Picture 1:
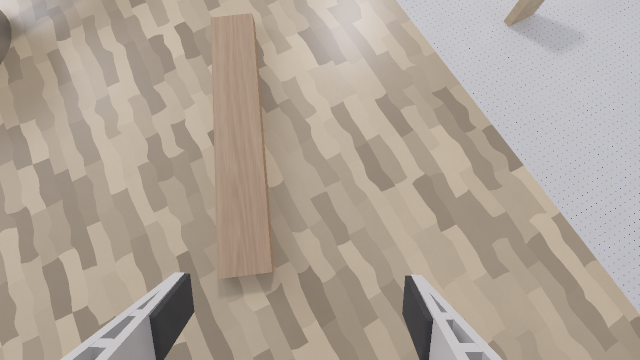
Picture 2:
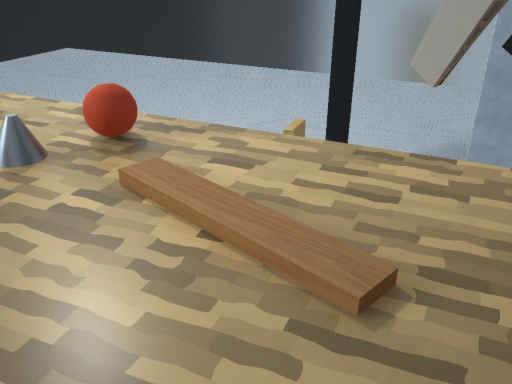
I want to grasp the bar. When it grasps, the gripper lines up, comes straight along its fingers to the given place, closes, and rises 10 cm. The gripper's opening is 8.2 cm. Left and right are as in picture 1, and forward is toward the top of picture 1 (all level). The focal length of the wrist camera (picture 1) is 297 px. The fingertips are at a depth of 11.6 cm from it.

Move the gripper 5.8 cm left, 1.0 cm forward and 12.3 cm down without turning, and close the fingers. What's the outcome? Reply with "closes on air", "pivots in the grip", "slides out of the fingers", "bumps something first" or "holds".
holds

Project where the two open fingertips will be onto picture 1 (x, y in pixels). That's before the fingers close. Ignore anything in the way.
(187, 266) and (290, 267)

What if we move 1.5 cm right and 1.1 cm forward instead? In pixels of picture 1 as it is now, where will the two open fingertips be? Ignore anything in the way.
(232, 263) and (437, 265)

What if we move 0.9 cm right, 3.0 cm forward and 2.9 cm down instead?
(241, 224) and (401, 225)

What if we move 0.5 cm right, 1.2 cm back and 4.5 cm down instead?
(234, 309) and (391, 311)

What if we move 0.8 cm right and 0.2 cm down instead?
(215, 291) and (421, 293)
